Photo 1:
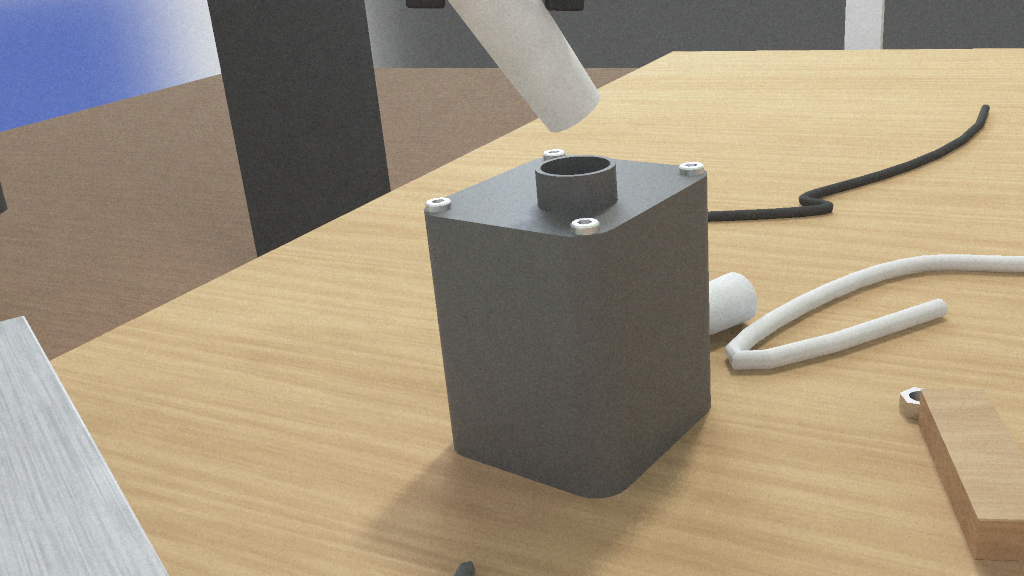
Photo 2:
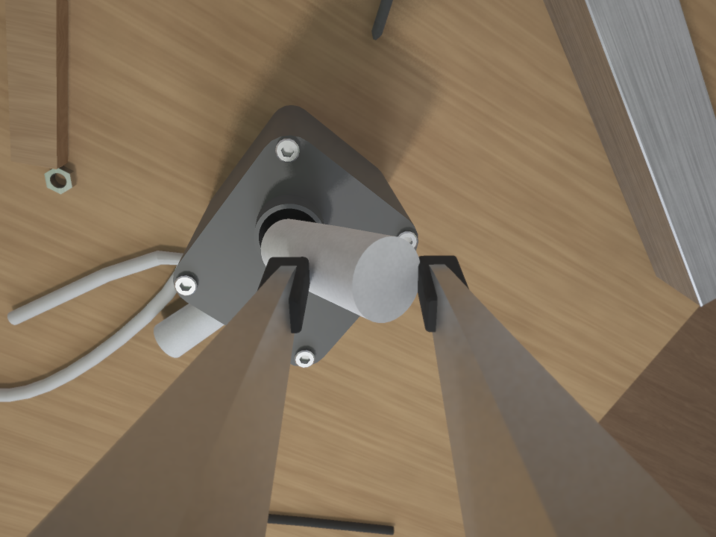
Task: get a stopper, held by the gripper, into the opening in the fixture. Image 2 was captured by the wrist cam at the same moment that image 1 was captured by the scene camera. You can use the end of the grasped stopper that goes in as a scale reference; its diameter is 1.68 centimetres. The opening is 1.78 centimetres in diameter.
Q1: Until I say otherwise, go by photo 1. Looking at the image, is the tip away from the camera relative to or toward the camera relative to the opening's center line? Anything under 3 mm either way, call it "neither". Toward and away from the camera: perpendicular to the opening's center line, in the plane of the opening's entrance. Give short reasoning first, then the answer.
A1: Photo 1: tip at (574,111), opening at (575,165)
Photo 2: tip at (287,247), opening at (289,238)
Let g be the gap along the axis, d the offset away from photo 1's camera, and s the offset to the right in photo 1
s ≈ 0.6 mm
In photo 1 it looks 13.0 mm out along the axis: 0.97 g + 0.25 d = 13.0
In photo 2 it looks 2.6 mm out along the axis: 0.34 g + 0.94 d = 2.6
Solving: g = 14.0 mm, d = -2.3 mm
Final answer: neither
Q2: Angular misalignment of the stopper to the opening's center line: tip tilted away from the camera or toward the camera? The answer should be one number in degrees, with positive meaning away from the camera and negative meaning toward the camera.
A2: 12
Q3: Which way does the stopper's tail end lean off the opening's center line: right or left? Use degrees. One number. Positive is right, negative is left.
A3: -29
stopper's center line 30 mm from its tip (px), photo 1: (504,12)
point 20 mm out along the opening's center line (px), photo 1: (569,86)
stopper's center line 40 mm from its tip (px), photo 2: (381,278)
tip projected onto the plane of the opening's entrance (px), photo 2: (287,230)
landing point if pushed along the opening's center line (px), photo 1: (577,167)
